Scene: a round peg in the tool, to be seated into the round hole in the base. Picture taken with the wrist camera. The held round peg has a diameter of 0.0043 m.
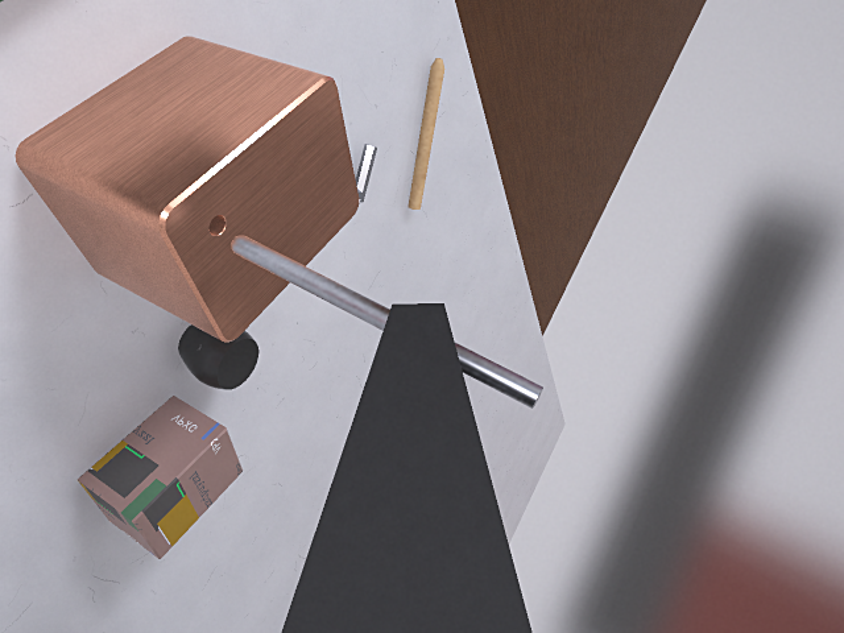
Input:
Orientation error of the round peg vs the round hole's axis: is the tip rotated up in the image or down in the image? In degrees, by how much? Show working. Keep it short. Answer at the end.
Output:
Tip at (233, 241)
50 mm back along its center line: (441, 348)
If it were straight, that would be at (440, 335)
The difference has a component of 12.0 px down in the image
At about 5.55 px/mm, that's 12.0 / 5.55 = 2.2 mm
Its rear end leans asin(2.2 / 50) = 3° that way, so its tip points up in the image
Final answer: 3° up
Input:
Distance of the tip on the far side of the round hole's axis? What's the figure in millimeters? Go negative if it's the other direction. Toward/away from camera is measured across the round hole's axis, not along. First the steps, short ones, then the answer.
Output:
Tip at (233, 241), round hole at (217, 225)
Gap along the axis ≈ 6.6 mm
Pushed straight in, it lands at (211, 231)
Its miss has a component of 3.9 px towards the camera
Scale that way ≈ 3.37 px/mm
Offset = 3.9 / 3.37 = 1.2 mm
Final answer: -1.2
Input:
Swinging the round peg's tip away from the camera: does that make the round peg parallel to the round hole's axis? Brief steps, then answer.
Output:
If it were straight, the round peg would be seen about 50° from end-on
It's seen about 55° from end-on
Its rear end leans 55 - 50 = 5° away from the camera, so its tip points towards the camera
Final answer: yes
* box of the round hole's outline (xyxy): [209, 215, 225, 235]
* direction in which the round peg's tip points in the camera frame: [-0.85, -0.43, 0.29]
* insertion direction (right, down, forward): [-0.85, -0.38, 0.37]
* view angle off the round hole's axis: 48°
